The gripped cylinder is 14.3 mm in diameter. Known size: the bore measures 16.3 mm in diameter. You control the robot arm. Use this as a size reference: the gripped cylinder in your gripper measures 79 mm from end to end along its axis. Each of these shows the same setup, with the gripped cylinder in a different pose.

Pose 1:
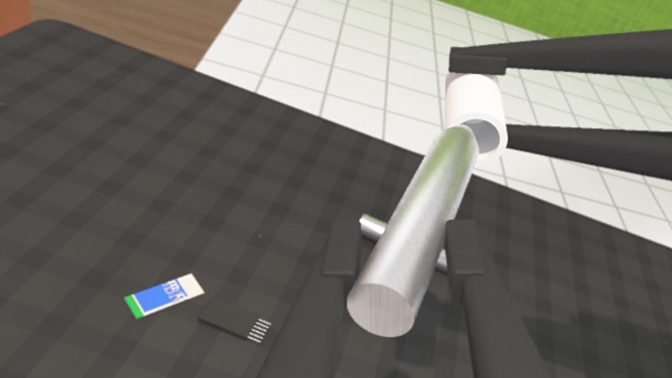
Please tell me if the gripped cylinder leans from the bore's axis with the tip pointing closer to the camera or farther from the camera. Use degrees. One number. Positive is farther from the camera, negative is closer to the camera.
5

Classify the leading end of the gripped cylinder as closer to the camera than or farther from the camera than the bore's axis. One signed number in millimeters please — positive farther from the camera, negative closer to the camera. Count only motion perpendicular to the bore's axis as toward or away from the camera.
-6.9
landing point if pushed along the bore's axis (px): (461, 122)
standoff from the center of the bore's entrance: 8.9 mm

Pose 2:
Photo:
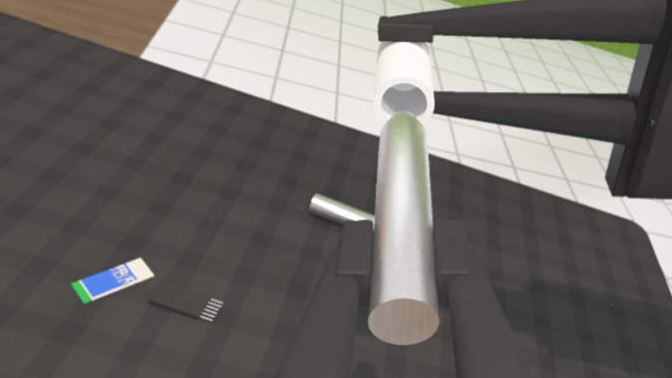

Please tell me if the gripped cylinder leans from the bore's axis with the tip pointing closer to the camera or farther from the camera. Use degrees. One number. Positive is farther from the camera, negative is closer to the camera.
0

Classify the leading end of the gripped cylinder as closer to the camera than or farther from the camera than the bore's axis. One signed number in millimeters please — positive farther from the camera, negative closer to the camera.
-4.3
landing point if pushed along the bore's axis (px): (403, 93)
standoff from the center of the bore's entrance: 19.8 mm

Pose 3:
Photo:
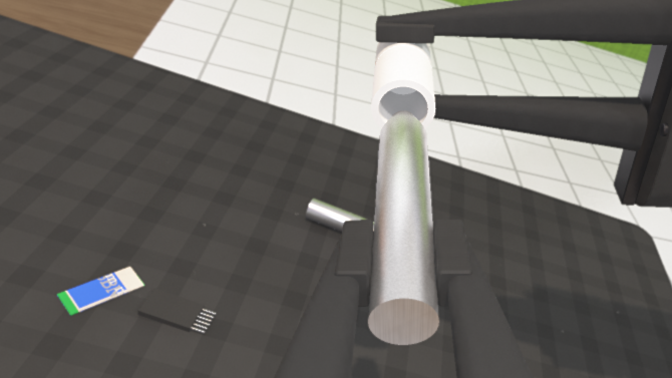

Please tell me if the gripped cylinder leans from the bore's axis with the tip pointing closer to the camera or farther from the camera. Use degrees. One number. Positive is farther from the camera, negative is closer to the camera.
0

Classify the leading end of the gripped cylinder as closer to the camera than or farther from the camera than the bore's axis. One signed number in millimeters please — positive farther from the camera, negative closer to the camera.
0.0
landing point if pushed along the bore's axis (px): (403, 109)
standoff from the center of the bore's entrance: 8.7 mm

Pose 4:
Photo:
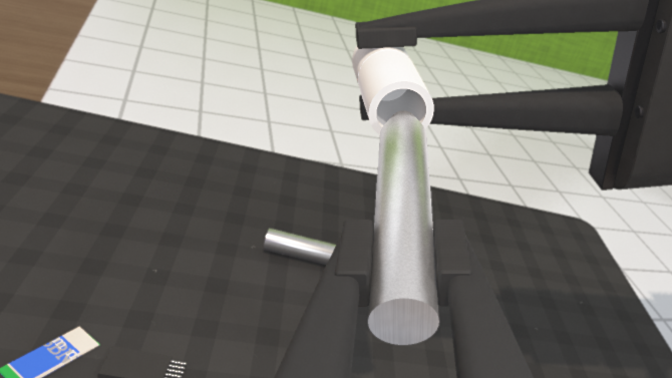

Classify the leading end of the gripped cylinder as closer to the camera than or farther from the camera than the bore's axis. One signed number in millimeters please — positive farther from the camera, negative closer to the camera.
1.7
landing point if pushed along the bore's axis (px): (401, 117)
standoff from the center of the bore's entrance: 3.6 mm

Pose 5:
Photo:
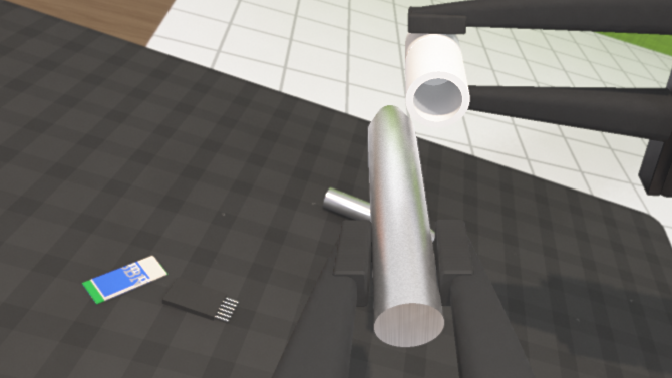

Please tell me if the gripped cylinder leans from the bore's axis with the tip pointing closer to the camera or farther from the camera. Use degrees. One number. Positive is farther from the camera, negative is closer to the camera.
-1

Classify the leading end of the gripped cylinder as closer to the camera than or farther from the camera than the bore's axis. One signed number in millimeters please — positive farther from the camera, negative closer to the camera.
-0.9
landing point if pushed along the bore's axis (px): (390, 99)
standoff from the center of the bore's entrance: 10.8 mm

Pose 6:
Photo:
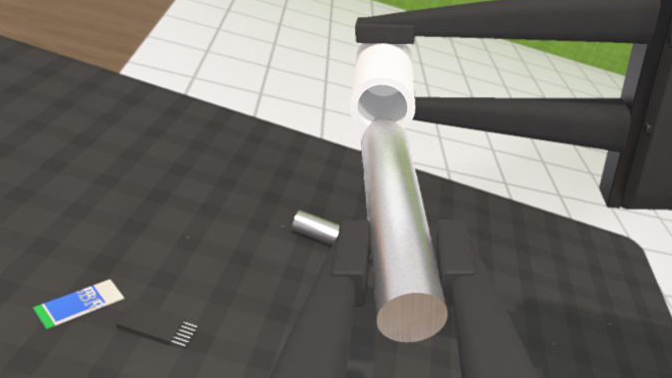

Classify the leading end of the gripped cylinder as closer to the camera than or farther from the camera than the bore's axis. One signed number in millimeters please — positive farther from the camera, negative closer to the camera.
3.5
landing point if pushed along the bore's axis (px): (382, 117)
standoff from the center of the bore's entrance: 7.3 mm

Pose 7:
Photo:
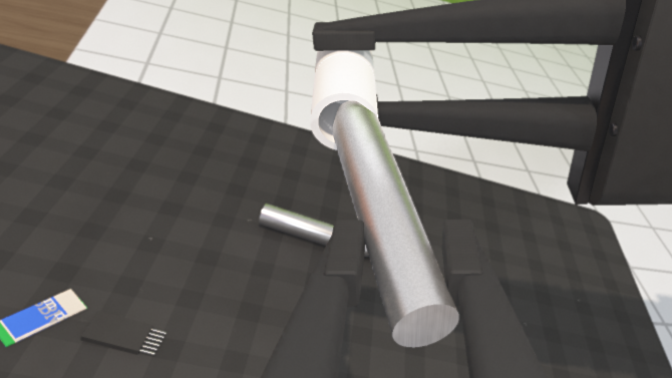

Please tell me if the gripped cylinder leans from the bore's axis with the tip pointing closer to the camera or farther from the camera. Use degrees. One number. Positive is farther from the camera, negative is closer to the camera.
-3

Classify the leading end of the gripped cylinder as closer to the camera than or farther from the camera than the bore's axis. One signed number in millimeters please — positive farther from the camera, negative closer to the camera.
-4.4
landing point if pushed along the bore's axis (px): (350, 110)
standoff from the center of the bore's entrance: 1.0 mm

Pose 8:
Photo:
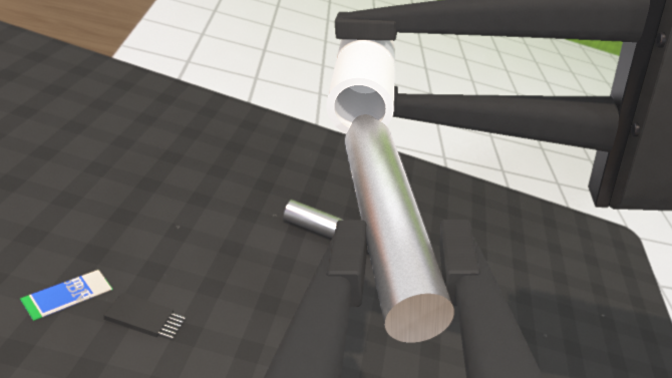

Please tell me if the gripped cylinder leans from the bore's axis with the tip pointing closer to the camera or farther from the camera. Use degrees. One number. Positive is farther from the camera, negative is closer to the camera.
3

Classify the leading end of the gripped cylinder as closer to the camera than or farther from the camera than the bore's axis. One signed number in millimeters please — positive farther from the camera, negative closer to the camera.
4.0
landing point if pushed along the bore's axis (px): (365, 120)
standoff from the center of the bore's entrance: 3.9 mm
